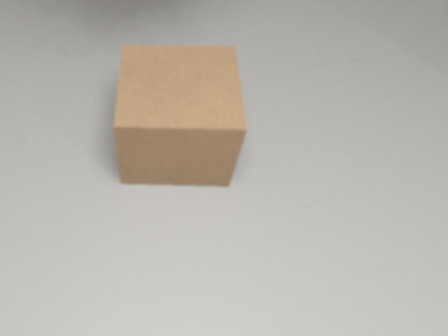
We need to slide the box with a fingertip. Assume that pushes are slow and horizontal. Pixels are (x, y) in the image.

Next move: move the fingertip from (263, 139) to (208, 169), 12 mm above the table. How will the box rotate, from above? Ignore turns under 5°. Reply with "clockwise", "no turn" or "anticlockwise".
clockwise

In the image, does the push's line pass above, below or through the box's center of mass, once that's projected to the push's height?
Below it

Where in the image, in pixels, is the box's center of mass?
(176, 117)

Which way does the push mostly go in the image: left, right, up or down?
left
